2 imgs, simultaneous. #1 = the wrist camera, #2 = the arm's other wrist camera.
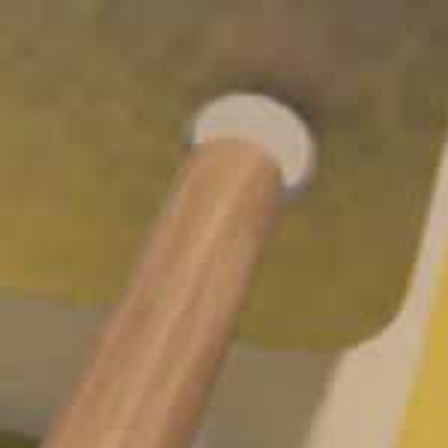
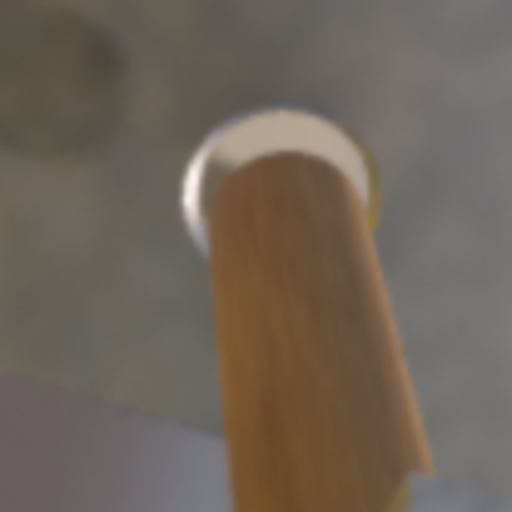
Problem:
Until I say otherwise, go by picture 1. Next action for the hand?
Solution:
It's lined up and straight, so push it straight in.
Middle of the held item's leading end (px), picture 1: x=231, y=184
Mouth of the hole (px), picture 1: x=247, y=151
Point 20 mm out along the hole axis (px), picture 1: x=199, y=259
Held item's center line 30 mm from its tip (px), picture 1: x=150, y=369
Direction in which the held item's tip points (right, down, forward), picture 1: [0.40, -0.55, 0.73]
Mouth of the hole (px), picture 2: x=283, y=198
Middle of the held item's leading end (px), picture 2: x=286, y=227
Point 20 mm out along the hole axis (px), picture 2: x=305, y=314
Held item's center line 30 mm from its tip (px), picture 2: x=323, y=432
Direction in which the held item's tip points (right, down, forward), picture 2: [-0.07, -0.31, 0.95]
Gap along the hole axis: 6.2 mm
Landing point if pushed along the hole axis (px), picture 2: x=280, y=194
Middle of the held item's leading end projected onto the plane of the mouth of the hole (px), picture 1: x=245, y=153
